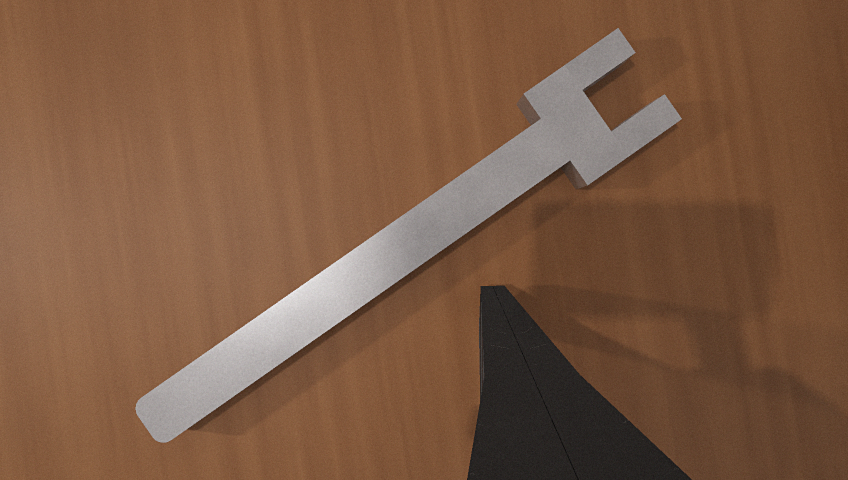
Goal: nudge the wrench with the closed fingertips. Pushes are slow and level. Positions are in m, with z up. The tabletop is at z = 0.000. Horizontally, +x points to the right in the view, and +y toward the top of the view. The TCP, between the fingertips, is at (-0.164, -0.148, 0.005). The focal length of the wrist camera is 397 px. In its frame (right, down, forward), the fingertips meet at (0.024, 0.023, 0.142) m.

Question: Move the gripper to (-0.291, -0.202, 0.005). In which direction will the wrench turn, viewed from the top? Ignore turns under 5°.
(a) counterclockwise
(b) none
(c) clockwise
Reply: b

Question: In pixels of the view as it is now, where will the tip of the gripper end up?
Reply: (128, 462)

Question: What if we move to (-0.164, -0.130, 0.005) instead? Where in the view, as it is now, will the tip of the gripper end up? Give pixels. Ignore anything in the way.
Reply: (490, 255)

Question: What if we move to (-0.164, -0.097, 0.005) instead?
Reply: (490, 162)

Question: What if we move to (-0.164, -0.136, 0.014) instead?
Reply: (495, 274)
